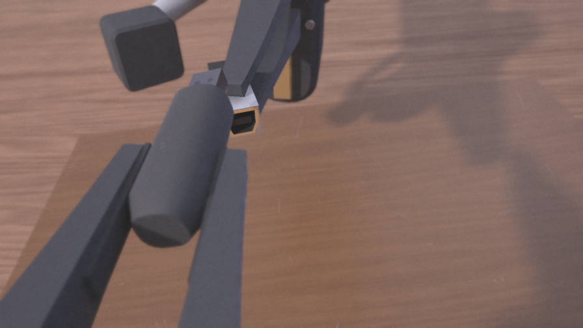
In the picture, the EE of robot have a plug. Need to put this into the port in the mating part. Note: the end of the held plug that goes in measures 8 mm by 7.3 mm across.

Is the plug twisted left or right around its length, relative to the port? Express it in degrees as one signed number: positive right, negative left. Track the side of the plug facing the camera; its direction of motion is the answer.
-13
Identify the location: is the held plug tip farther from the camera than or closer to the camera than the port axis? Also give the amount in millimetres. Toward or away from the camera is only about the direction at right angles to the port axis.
Closer, 18.4 mm
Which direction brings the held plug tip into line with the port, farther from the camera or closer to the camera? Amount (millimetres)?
Farther, 18.4 mm
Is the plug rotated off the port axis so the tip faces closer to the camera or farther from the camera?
Farther
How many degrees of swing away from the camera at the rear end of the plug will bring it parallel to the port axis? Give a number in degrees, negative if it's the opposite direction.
5
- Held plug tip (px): (212, 82)
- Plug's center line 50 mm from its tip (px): (162, 227)
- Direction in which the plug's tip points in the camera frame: [0.03, -0.66, 0.75]
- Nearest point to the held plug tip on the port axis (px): (244, 128)
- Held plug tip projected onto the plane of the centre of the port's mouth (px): (211, 76)
